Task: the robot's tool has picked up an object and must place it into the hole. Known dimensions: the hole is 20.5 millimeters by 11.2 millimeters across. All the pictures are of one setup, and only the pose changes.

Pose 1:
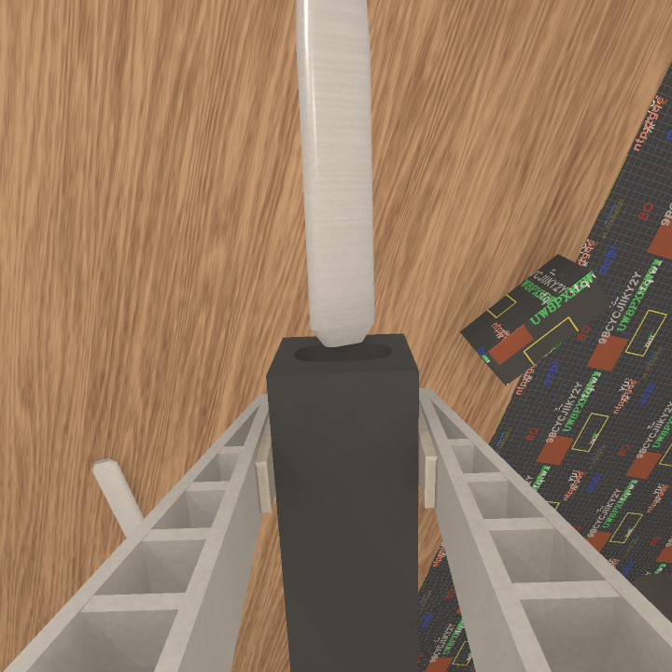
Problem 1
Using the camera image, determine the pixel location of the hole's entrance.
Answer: (342, 352)
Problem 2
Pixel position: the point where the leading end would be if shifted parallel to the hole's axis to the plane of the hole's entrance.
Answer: (343, 344)
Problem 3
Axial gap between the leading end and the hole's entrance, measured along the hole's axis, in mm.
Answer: 0.4 mm

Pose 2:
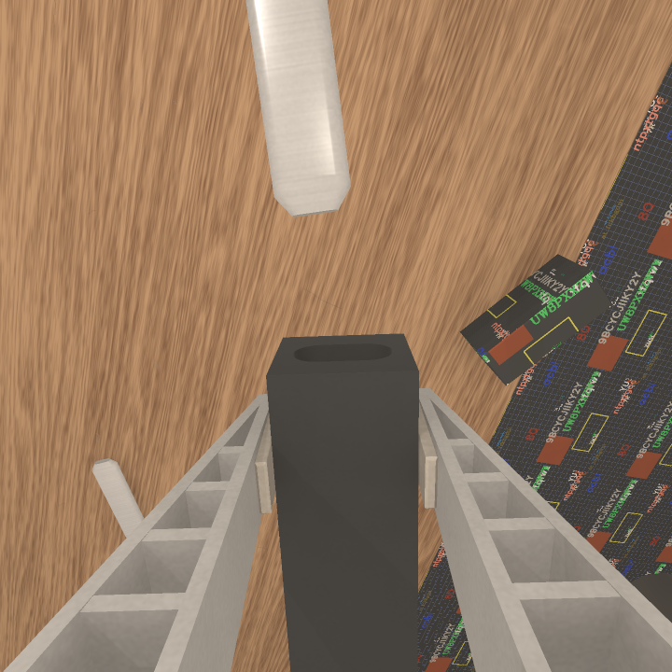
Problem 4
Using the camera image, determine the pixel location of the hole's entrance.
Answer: (342, 352)
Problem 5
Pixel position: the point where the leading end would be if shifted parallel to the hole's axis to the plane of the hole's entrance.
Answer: (322, 352)
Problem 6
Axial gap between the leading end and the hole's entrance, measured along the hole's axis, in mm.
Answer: 27.9 mm

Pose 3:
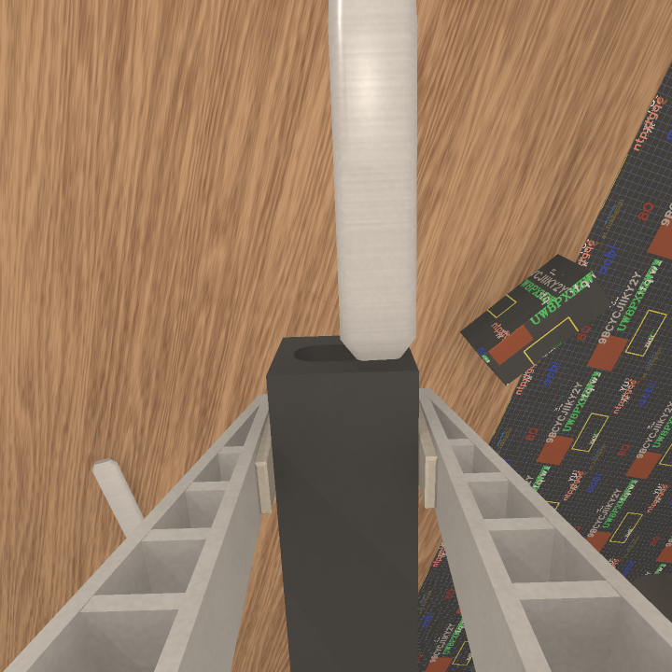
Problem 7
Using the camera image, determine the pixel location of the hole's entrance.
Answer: (342, 352)
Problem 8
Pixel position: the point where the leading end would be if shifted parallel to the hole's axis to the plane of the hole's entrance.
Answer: (378, 357)
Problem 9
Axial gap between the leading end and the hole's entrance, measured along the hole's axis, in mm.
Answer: 0.1 mm

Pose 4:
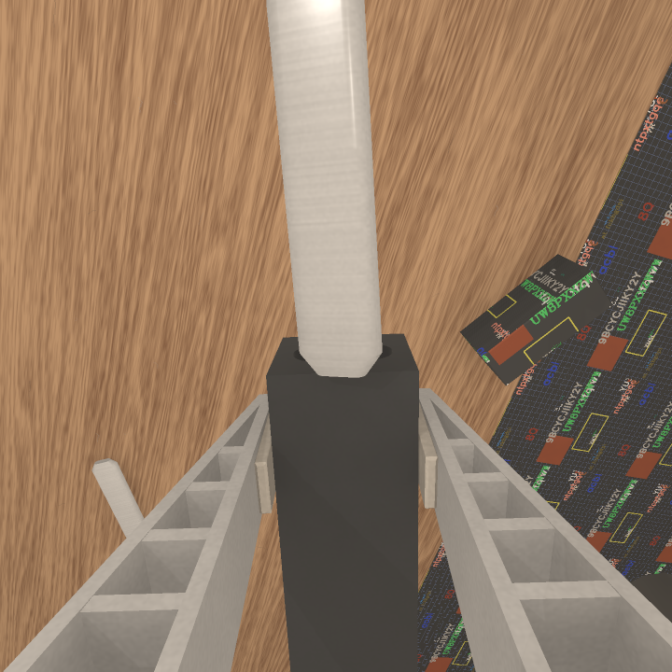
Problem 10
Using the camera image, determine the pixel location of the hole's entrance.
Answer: (342, 352)
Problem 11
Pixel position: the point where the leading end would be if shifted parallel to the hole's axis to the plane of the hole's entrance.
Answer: (342, 380)
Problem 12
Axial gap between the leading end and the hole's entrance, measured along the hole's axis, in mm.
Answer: 1.2 mm

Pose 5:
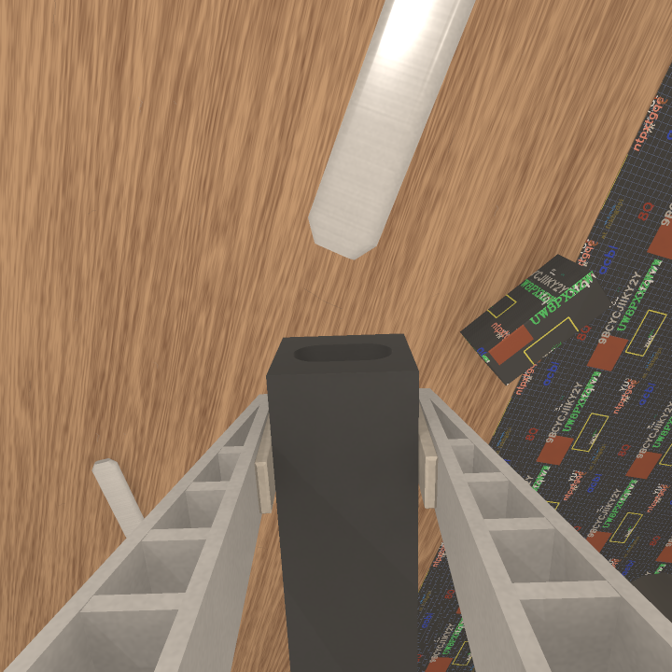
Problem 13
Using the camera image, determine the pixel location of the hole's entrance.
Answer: (342, 352)
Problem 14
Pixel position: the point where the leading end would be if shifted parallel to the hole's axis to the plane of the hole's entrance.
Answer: (338, 351)
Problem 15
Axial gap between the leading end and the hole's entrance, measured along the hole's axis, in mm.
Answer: 20.6 mm
